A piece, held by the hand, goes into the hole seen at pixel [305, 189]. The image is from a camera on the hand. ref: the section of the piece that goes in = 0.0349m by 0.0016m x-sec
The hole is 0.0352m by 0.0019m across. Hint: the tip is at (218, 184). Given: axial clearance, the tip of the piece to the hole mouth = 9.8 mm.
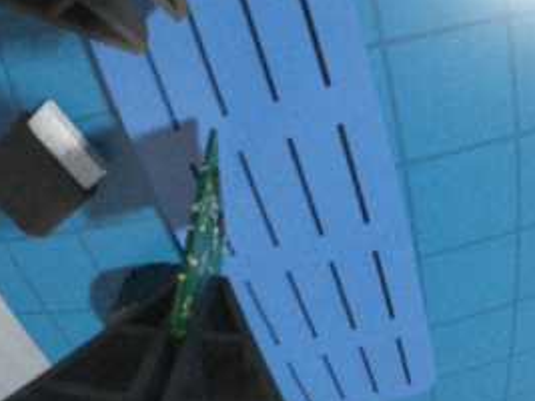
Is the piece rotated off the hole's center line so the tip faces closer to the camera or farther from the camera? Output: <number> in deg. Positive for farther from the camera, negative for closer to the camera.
-4
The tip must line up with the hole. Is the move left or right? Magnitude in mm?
right, 24.9 mm
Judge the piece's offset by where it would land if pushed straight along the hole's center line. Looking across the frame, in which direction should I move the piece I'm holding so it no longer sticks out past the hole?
To the right.
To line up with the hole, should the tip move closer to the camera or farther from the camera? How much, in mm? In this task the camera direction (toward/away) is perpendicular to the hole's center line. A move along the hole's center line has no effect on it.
farther, 3.7 mm
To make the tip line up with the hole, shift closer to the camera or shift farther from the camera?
farther
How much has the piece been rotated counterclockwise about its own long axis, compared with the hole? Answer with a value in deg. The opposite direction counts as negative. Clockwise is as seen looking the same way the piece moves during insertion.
-17
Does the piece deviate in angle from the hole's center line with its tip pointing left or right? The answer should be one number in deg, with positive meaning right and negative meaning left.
-4
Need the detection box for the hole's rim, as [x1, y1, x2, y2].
[285, 137, 324, 236]
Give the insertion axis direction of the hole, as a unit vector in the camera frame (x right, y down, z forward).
[-0.01, -0.35, 0.94]
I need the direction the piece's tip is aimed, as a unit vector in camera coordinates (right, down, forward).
[-0.07, -0.43, 0.90]
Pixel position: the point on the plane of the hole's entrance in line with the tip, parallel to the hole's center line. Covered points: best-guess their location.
(223, 168)
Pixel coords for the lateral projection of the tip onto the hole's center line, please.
(306, 207)
